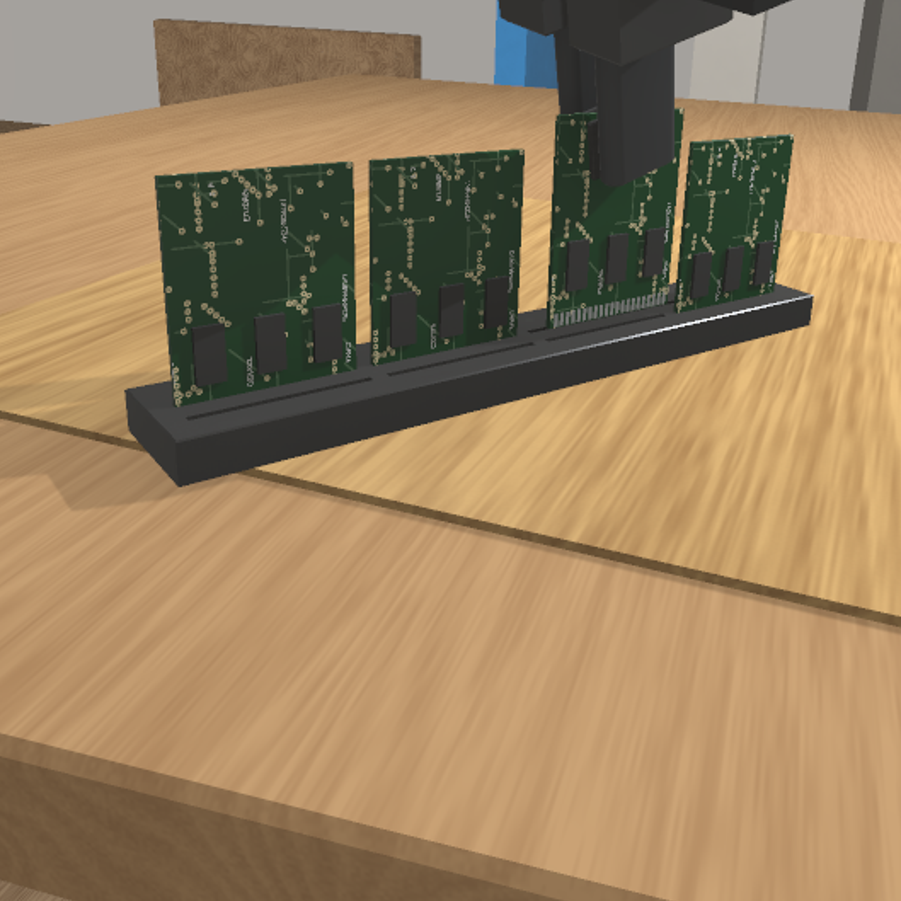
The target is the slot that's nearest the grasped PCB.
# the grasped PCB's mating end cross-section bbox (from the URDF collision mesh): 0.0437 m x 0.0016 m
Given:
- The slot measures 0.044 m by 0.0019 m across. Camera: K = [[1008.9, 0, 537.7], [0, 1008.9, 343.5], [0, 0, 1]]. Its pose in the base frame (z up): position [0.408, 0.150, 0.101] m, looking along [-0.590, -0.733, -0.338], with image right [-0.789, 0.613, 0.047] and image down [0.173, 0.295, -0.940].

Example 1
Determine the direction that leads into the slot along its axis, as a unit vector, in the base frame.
[0.00, 0.00, -1.00]
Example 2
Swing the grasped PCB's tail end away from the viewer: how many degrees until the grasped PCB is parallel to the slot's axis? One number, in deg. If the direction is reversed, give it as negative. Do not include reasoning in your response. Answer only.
0
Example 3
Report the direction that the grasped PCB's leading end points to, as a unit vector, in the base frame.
[0.00, 0.00, -1.00]
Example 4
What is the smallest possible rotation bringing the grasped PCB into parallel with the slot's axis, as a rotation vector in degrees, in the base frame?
[0, 0, 0]
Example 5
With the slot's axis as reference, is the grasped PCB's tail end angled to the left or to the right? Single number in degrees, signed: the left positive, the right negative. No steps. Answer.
0
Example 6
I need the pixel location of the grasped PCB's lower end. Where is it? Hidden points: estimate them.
(609,315)
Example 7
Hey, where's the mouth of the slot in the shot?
(608,327)
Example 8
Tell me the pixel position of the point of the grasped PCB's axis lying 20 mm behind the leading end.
(613,245)
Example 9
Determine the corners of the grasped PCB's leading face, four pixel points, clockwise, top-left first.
(546,327), (662,302), (666,304), (550,329)
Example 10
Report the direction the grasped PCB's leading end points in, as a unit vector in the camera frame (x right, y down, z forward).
[-0.04, 0.94, 0.34]
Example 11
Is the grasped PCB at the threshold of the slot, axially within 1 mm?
no
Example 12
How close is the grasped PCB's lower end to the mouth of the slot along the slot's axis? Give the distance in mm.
3.4 mm
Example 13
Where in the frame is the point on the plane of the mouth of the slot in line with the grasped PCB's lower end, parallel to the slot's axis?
(608,327)
